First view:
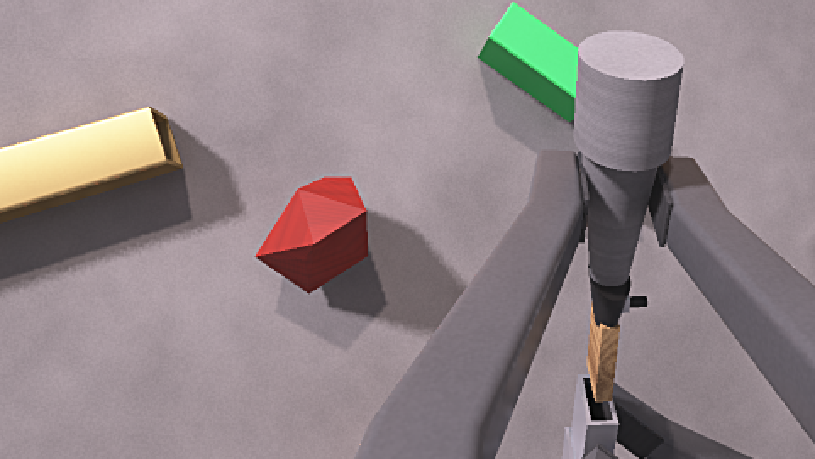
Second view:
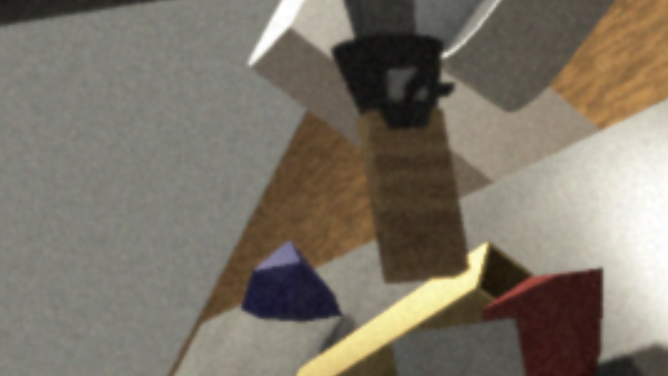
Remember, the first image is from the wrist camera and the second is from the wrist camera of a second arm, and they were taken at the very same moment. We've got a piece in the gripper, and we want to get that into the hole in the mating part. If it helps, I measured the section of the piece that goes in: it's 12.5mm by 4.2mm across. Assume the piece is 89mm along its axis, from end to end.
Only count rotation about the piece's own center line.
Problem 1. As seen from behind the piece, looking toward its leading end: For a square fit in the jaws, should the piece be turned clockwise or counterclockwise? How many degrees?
clockwise, 6°
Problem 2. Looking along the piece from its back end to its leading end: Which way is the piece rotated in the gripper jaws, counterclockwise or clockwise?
counterclockwise
